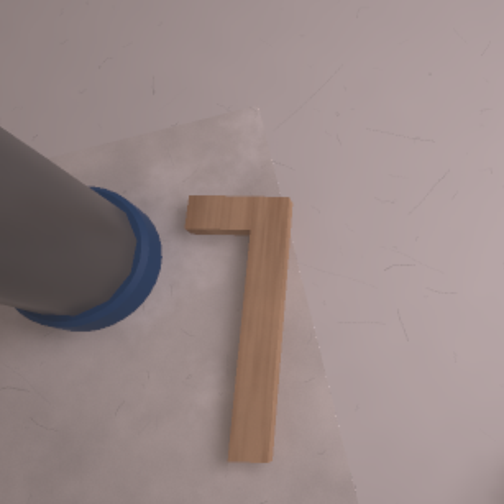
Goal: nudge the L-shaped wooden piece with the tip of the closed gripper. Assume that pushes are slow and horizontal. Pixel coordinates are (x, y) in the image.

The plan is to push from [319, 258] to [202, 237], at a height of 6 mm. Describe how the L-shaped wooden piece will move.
It slides, and turns counterclockwise by about 35° (seen from above).
